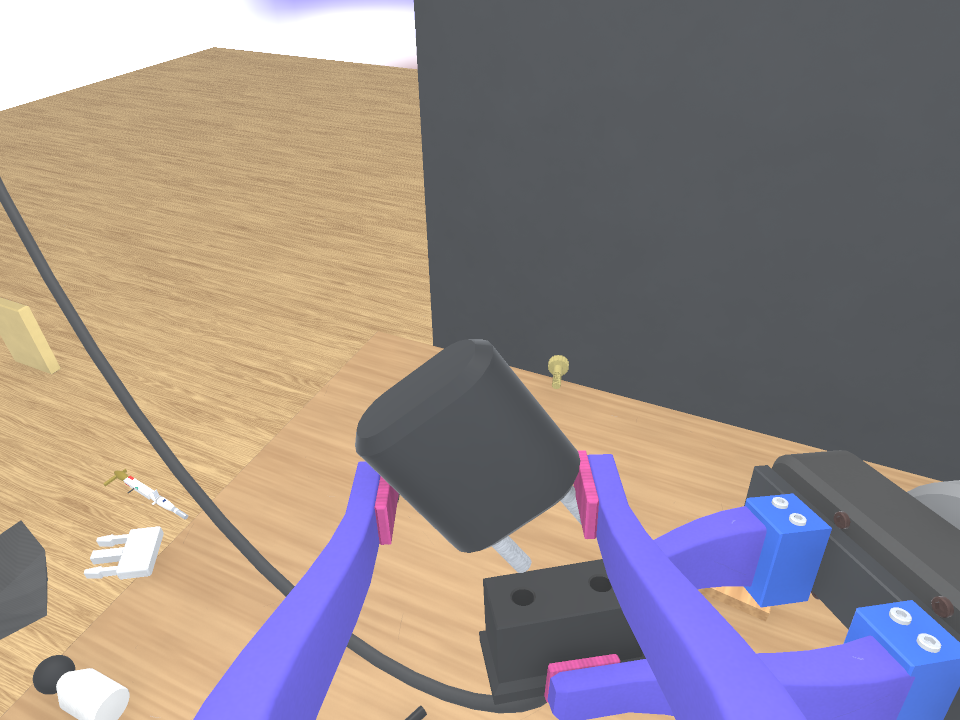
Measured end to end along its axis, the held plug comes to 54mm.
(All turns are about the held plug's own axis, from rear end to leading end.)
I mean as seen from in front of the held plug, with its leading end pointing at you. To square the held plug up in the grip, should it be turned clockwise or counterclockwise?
Counterclockwise
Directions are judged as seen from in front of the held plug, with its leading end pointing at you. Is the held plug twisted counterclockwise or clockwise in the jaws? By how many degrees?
Clockwise, 9°
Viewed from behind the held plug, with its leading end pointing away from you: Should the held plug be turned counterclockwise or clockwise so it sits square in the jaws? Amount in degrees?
Clockwise, 9°
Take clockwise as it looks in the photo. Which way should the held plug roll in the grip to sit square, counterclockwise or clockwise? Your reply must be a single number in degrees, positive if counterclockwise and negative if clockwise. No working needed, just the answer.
-9
